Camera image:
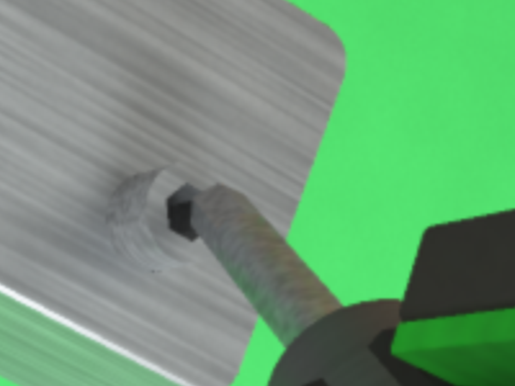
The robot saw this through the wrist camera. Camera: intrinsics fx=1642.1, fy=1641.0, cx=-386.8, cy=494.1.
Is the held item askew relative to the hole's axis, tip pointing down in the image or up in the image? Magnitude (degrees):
22.2° up
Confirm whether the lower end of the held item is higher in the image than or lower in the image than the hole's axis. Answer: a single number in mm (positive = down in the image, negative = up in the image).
0
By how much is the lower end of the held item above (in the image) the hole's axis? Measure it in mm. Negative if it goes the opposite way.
0
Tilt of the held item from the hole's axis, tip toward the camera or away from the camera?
away
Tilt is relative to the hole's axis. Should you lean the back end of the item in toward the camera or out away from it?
away
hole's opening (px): (189, 212)
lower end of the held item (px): (215, 208)
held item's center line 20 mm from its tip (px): (274, 279)
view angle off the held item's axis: 24.7°
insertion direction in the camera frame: [-0.30, 0.00, 0.95]
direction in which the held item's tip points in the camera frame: [0.05, -0.48, 0.88]
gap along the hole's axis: 3 mm
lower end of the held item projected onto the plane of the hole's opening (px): (194, 213)
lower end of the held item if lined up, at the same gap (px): (211, 206)
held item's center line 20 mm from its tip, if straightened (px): (359, 171)
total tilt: 34.9°
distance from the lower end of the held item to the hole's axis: 1 mm
